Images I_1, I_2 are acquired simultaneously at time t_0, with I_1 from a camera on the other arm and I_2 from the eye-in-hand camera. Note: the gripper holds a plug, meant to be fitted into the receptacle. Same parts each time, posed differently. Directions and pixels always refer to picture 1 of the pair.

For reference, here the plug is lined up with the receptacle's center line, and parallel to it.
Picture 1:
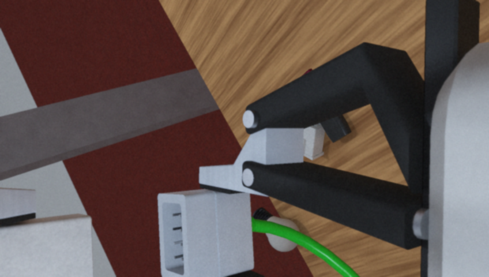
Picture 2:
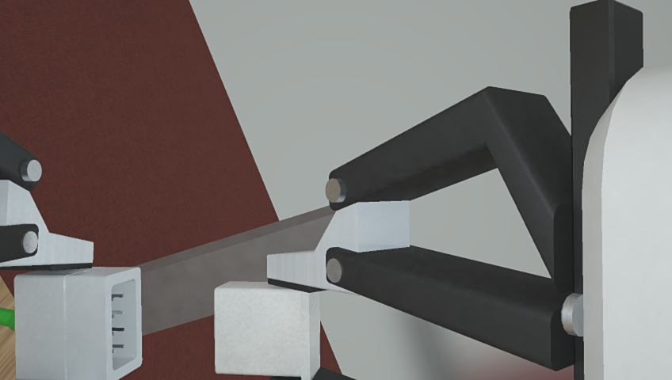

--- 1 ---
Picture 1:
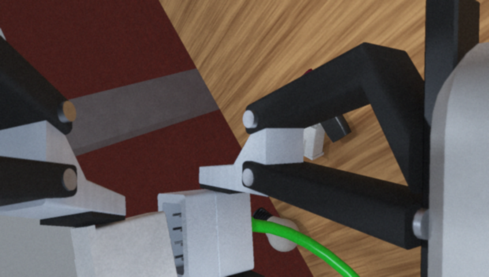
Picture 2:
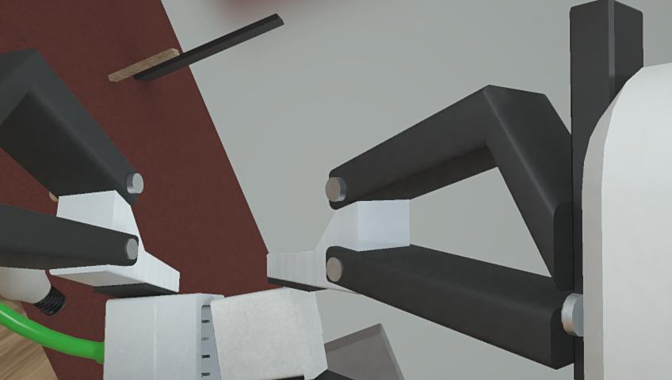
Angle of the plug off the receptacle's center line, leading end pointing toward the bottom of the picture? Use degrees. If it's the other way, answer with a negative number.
-6

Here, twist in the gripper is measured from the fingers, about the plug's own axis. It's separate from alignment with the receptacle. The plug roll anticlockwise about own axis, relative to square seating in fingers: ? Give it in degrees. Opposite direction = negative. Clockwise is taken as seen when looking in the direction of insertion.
-5

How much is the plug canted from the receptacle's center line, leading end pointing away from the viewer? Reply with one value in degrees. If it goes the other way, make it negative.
3
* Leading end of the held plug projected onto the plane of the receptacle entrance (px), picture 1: [174, 243]
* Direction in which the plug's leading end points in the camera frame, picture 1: [0.73, -0.10, 0.68]

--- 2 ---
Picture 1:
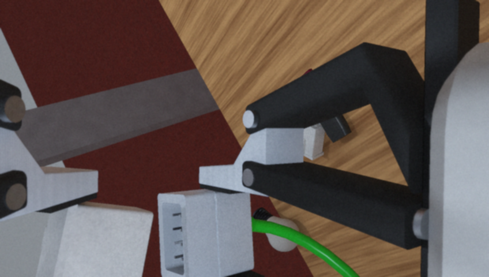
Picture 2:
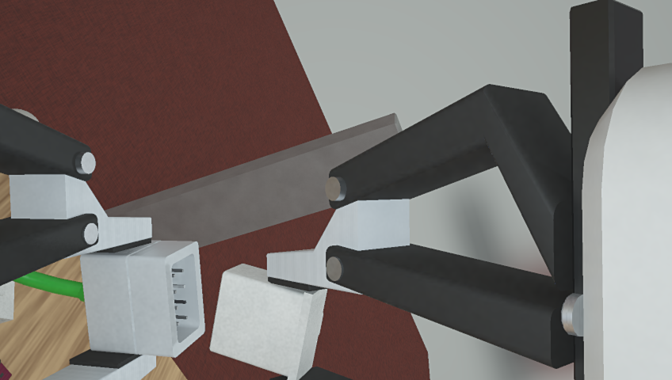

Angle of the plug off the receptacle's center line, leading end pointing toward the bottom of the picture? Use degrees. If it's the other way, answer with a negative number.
11

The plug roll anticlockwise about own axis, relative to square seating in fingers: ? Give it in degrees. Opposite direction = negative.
4

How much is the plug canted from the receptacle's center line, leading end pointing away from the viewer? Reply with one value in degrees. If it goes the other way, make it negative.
6
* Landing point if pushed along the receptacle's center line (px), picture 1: [179, 238]
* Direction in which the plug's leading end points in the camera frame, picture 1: [0.73, 0.21, 0.65]

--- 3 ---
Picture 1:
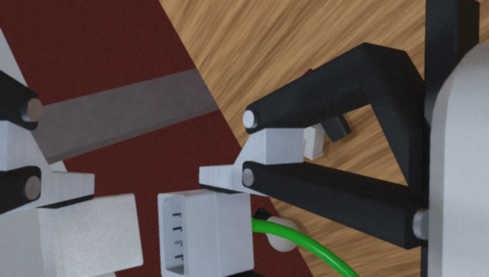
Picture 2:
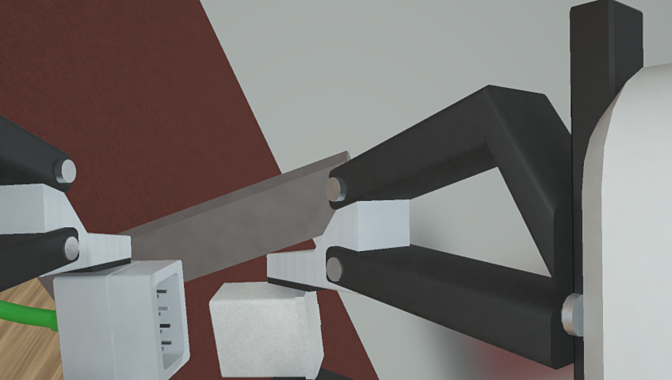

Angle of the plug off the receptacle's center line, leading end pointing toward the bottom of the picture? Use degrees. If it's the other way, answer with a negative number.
-1

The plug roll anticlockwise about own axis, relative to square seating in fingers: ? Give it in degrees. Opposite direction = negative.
15

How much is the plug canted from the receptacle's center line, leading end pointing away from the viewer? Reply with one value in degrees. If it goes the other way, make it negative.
0
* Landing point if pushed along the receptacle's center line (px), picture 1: [166, 224]
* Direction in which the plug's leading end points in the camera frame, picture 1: [0.77, -0.03, 0.64]

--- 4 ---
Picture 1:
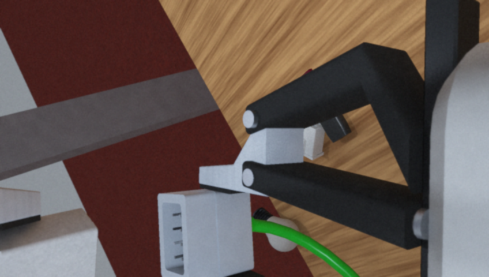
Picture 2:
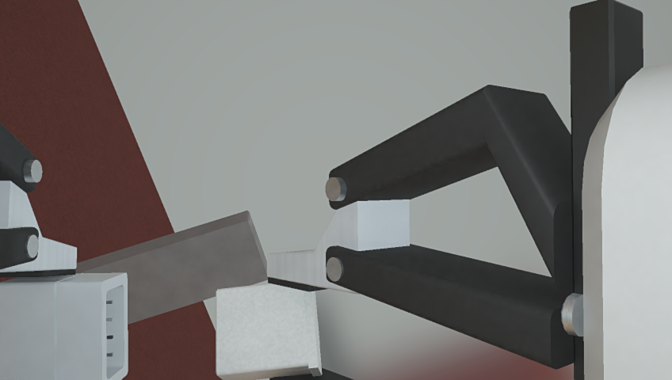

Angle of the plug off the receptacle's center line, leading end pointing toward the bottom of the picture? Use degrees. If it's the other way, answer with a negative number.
-6

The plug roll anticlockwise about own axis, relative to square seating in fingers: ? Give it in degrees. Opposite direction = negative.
-28

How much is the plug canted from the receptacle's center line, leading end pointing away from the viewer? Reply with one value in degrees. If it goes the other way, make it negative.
0
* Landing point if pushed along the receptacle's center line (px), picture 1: [177, 234]
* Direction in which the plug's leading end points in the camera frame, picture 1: [0.75, -0.11, 0.65]

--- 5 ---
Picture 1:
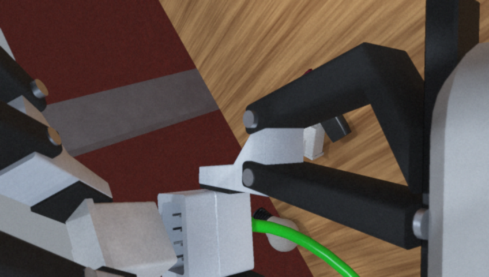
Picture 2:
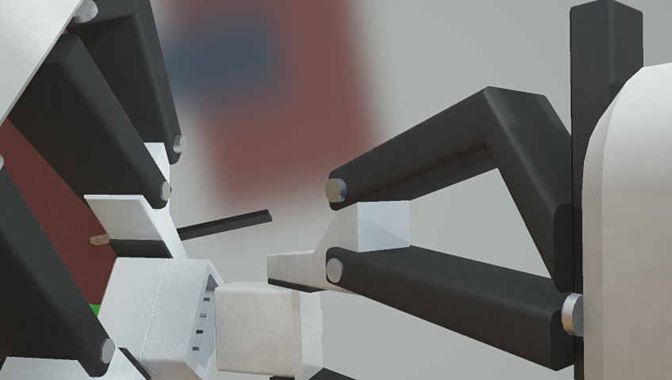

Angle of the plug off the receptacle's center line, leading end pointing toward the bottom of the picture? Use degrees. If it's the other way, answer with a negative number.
3

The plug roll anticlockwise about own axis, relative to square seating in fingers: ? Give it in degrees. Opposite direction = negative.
0

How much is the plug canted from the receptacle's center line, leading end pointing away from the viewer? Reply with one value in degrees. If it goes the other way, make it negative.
13
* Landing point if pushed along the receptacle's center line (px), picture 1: [168, 236]
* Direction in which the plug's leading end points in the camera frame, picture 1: [0.63, 0.09, 0.77]
